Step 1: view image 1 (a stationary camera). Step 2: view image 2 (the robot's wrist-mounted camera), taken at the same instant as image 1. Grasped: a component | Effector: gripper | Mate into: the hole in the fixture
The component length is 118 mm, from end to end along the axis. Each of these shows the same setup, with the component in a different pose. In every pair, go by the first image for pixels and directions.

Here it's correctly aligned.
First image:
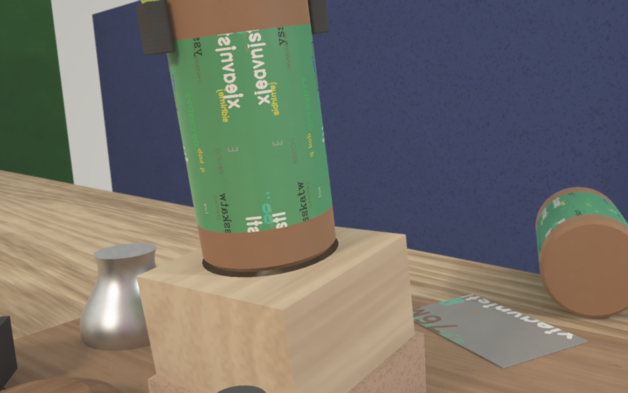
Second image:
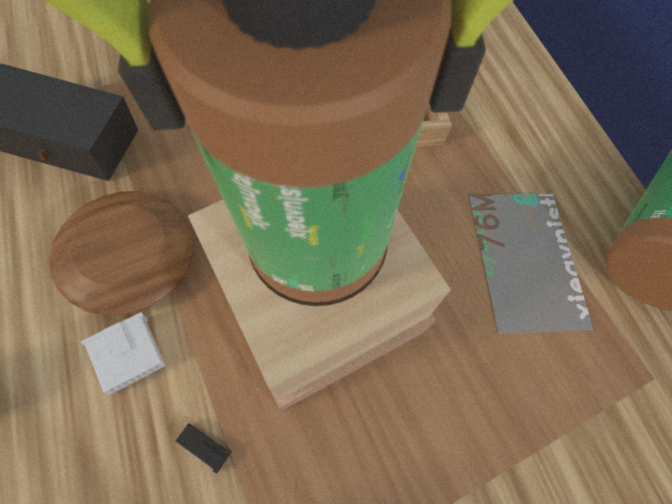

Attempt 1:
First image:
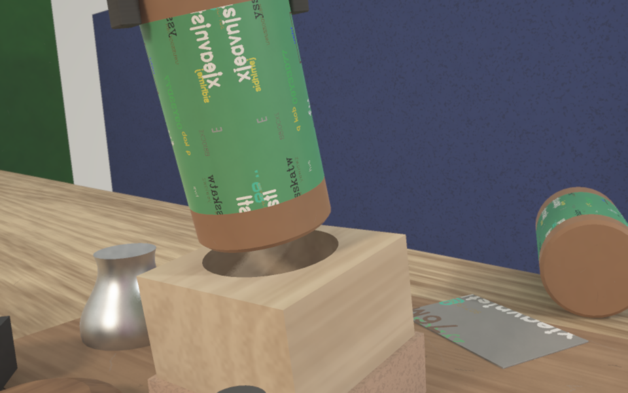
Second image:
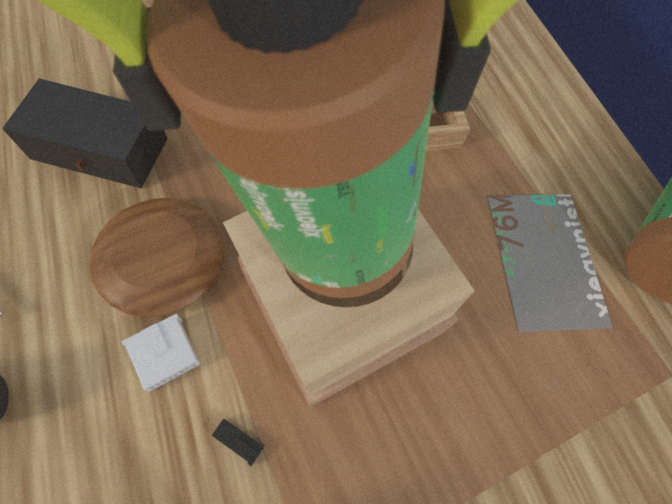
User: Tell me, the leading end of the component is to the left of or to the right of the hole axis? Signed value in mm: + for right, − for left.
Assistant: -0.5
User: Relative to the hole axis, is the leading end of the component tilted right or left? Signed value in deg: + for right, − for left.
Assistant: +4.7
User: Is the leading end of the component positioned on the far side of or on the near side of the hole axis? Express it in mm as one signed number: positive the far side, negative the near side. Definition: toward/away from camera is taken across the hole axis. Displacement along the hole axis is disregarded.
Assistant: -0.5
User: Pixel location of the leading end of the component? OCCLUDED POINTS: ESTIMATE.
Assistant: [265, 226]
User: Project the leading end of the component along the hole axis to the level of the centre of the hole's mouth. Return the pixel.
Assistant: [269, 251]

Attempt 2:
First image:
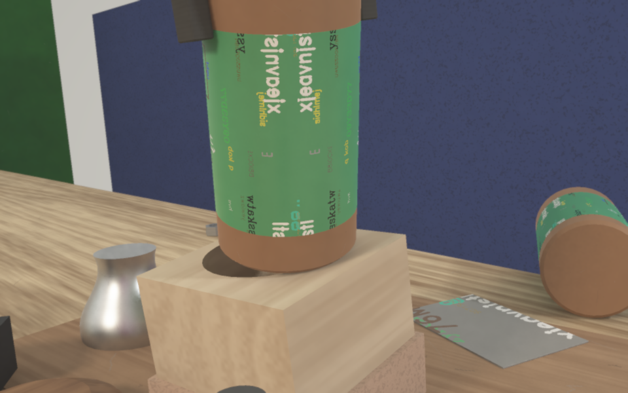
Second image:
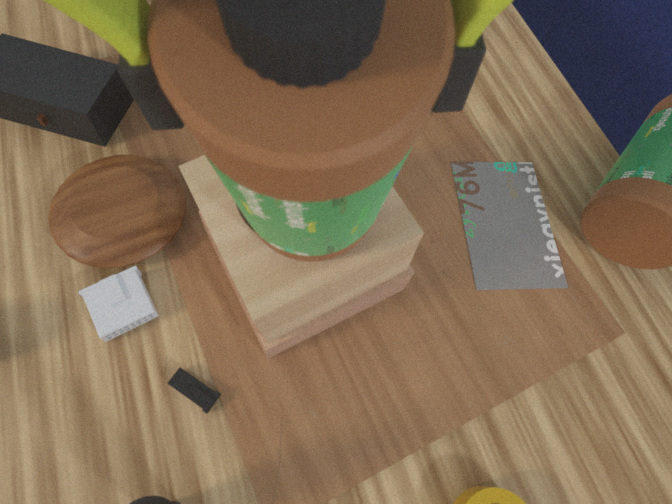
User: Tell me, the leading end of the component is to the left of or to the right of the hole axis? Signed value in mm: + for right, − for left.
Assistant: +7.4
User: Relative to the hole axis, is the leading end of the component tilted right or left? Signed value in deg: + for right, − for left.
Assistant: -5.3
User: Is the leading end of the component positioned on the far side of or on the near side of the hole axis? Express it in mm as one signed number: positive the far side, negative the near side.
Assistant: -5.8
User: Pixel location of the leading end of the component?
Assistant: [287, 239]
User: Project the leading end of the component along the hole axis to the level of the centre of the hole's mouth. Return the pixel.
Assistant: [289, 252]
